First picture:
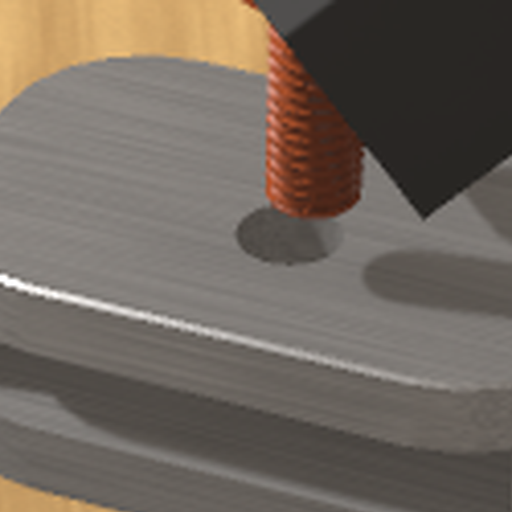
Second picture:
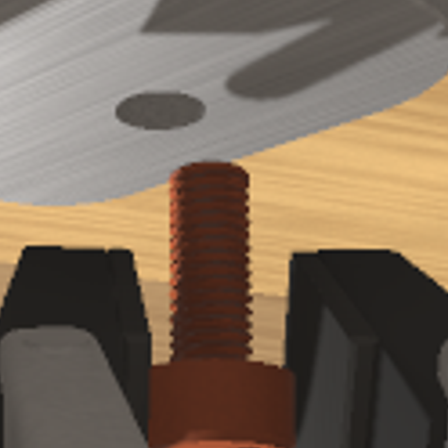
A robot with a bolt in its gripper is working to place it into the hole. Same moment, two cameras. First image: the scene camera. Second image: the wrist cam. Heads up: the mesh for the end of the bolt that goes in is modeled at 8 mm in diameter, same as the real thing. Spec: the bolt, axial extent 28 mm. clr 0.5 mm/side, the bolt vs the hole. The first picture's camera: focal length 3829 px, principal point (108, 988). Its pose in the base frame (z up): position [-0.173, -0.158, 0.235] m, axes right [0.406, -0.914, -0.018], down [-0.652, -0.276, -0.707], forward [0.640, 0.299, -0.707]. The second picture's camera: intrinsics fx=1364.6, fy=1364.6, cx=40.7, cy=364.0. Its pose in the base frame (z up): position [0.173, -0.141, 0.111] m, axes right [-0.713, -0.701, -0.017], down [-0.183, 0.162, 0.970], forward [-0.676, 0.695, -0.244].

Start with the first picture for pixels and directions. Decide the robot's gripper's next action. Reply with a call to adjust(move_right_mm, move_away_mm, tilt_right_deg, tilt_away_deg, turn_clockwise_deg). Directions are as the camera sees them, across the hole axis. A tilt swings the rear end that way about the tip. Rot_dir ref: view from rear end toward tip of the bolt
adjust(-1.9, 4.3, 0, 0, 0)
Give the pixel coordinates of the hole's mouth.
(289, 234)
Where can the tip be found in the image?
(313, 194)
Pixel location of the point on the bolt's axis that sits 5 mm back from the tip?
(315, 141)
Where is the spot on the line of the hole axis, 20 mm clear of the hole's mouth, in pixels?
(293, 21)
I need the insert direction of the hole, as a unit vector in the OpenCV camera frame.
[0.02, 0.71, 0.71]
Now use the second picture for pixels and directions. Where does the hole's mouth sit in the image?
(160, 111)
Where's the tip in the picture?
(208, 175)
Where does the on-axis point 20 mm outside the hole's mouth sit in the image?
(161, 305)
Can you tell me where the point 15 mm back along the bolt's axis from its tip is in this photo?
(210, 323)
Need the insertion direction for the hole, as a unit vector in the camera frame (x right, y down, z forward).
[0.02, -0.97, 0.24]
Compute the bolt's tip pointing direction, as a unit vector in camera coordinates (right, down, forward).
[0.02, -0.97, 0.24]
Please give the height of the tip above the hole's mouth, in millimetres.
6.7
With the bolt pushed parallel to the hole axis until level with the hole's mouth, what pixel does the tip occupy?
(208, 111)
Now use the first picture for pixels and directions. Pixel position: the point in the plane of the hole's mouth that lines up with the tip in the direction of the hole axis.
(312, 264)
